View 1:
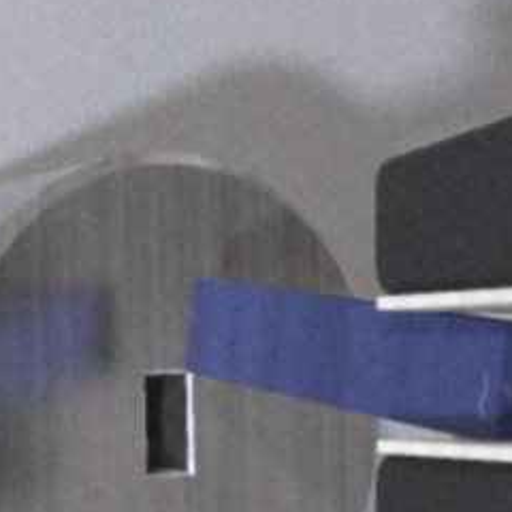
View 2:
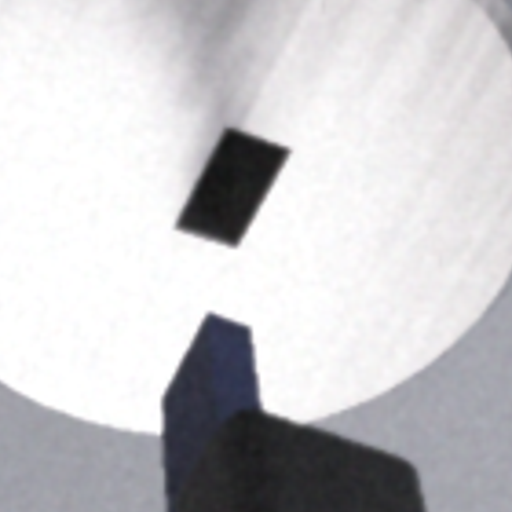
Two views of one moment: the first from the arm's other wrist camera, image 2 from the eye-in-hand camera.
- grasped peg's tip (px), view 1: (204, 325)
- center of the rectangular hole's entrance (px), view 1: (168, 423)
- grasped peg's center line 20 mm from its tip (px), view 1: (359, 354)
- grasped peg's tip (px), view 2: (205, 362)
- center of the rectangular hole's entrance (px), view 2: (231, 189)
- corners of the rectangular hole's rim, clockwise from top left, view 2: (227, 130), (288, 151), (235, 246), (176, 227)
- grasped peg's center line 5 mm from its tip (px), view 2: (209, 401)
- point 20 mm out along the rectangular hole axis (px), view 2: (240, 374)
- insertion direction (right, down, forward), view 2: [0.00, -0.59, 0.81]
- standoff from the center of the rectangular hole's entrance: 8.5 mm
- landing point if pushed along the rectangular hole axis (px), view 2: (203, 286)
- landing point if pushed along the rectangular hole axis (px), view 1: (151, 328)
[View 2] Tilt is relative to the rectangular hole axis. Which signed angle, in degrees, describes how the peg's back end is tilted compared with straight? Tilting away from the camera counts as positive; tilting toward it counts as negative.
-7.6°
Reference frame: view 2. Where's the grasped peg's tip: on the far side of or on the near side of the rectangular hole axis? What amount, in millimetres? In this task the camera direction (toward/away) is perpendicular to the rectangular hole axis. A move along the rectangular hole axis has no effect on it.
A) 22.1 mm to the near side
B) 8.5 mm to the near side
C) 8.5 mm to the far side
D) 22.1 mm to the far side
C
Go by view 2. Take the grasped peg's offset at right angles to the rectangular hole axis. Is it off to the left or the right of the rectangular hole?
left
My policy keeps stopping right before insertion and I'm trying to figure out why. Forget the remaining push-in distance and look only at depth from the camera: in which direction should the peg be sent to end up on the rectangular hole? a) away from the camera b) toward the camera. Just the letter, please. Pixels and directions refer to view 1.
a
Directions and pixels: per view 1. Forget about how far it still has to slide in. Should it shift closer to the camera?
No
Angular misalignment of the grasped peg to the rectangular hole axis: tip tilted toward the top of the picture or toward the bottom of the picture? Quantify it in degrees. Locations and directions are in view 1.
7.7° up
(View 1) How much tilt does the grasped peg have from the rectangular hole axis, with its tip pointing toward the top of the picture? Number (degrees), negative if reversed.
7.7
